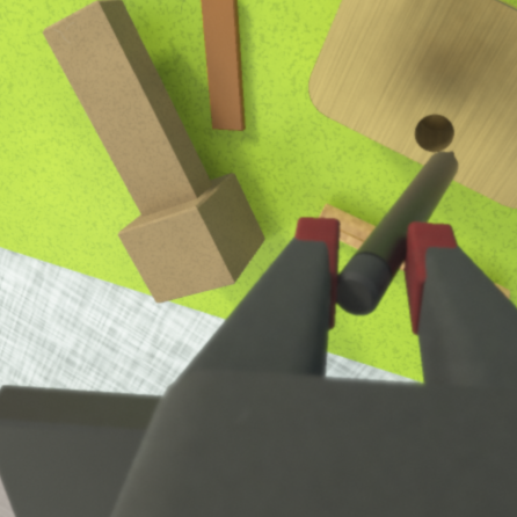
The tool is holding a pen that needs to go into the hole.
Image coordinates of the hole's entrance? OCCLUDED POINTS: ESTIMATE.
(434, 133)
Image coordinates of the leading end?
(452, 152)
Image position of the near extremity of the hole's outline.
(435, 114)
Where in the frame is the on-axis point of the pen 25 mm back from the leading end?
(435, 177)
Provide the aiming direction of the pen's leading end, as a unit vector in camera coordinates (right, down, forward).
[0.41, -0.38, 0.83]
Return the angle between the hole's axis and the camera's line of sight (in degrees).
15.8
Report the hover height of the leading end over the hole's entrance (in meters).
0.0301
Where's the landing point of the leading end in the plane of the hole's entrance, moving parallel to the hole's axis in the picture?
(453, 127)
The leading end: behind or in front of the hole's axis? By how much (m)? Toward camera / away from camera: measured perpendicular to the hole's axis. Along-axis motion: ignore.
0.0026 m in front
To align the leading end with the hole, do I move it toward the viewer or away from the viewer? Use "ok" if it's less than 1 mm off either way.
away
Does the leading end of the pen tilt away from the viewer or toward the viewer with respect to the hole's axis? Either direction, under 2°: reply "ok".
ok
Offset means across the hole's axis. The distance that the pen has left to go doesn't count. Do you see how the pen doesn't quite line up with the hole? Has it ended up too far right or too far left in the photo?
It's ended up too far right.
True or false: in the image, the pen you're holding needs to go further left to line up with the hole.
True
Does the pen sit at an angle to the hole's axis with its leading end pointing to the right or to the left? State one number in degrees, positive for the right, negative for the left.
10.3
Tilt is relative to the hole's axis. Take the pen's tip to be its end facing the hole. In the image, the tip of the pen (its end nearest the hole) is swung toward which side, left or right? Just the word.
right
